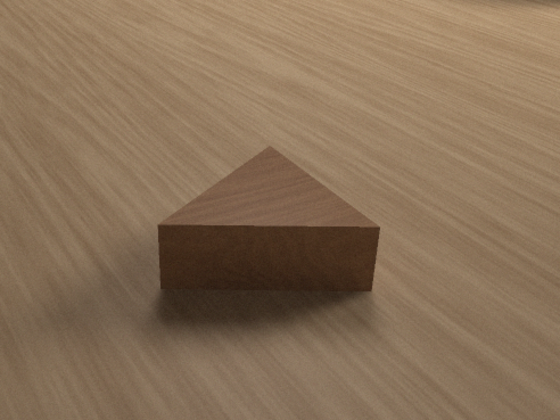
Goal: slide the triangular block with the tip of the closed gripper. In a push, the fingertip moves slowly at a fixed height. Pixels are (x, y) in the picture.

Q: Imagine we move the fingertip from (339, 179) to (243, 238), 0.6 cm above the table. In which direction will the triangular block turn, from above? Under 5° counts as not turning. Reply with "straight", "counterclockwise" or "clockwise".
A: counterclockwise
